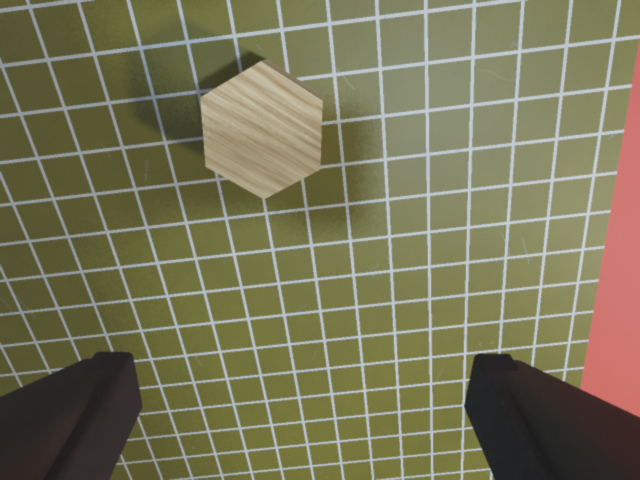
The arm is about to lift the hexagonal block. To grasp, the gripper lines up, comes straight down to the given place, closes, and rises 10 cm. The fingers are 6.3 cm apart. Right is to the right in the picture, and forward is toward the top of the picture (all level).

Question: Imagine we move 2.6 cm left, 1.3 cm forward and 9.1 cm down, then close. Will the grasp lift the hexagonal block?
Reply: No

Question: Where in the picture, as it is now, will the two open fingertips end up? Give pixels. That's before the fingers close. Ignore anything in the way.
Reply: (150, 177) and (323, 180)

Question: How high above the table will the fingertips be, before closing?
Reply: 1.0 cm

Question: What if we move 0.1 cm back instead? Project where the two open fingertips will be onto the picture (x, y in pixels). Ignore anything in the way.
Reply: (139, 383) and (467, 384)

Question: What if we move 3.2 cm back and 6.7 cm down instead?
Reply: (220, 318) and (395, 319)

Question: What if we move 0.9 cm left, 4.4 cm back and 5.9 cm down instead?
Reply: (192, 360) and (370, 361)

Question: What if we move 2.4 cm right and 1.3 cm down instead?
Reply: (273, 335) and (557, 337)

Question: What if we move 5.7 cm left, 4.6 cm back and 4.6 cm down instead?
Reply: (36, 393) and (231, 393)

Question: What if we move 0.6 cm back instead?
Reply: (143, 402) and (464, 402)

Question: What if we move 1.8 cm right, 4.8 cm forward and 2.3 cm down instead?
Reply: (232, 101) and (554, 108)

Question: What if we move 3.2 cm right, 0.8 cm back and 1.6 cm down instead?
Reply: (309, 356) and (575, 357)
